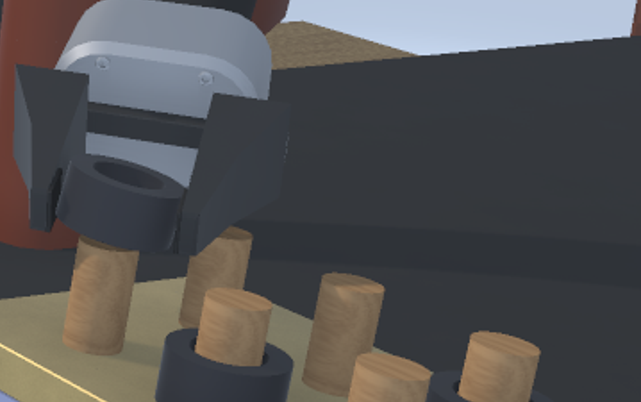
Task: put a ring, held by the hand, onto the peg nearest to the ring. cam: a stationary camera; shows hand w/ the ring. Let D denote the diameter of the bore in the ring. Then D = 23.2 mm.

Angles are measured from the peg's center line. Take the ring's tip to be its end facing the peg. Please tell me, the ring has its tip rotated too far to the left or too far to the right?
Too far to the left.
